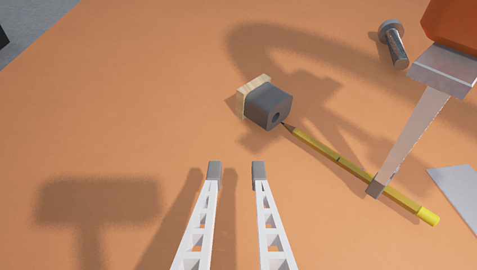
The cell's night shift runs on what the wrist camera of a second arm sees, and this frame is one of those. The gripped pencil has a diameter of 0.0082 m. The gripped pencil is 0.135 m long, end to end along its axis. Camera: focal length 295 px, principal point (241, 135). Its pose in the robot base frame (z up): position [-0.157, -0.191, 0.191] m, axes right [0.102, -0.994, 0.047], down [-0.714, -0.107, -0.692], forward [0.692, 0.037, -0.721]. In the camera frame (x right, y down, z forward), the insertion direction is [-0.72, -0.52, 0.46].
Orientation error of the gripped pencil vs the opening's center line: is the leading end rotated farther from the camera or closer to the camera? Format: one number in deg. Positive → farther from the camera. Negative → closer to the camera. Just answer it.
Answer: 0

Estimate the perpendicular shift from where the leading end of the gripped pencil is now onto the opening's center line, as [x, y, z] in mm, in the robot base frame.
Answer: [0.6, -0.5, 0.6]

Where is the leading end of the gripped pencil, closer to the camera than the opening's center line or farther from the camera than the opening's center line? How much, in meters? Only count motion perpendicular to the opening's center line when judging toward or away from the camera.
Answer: Hard to tell from this view: probably between 0.002 m closer and 0.008 m farther. I'd look again from closer, or from another side.

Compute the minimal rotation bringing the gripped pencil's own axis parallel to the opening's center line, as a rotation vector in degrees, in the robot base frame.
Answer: [0, 0, 0]

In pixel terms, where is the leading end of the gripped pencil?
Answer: (280, 122)

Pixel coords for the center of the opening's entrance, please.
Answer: (275, 117)

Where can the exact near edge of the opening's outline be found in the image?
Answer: (273, 116)

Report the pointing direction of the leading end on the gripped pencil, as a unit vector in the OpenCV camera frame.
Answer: [-0.72, -0.52, 0.45]

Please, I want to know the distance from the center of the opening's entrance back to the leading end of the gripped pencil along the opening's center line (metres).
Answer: 0.007 m

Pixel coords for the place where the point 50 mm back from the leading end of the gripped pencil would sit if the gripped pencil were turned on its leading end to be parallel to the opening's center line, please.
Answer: (329, 153)

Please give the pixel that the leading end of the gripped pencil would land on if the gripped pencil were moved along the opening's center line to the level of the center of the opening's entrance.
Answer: (275, 118)
